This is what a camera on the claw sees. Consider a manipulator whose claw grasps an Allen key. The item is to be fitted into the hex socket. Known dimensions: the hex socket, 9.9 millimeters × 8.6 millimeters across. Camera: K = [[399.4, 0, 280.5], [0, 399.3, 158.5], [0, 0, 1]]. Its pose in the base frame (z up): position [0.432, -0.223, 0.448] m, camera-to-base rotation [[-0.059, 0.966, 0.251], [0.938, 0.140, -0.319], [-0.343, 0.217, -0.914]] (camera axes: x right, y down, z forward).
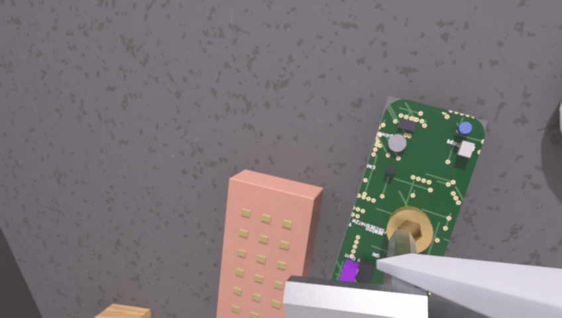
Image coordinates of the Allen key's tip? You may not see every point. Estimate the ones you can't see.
(402, 239)

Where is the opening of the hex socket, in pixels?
(409, 231)

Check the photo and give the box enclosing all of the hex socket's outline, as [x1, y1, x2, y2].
[397, 220, 421, 243]

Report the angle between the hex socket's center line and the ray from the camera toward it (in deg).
11

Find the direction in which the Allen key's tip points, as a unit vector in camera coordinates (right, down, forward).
[0.29, -0.01, 0.96]

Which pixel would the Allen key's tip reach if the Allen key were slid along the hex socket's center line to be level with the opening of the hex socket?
(402, 232)

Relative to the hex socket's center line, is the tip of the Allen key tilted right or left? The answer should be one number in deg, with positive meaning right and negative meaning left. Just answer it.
0

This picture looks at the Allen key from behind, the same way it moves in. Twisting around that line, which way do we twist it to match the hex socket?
Clockwise.

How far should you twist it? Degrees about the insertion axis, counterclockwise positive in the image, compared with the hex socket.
-16

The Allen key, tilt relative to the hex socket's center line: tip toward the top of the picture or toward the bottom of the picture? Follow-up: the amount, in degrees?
0°

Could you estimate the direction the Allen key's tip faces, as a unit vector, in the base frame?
[0.21, -0.04, -0.98]

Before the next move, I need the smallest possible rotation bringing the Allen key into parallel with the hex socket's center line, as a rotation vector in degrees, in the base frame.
[0, 0, 0]

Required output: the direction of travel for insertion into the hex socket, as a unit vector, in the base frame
[0.21, -0.04, -0.98]
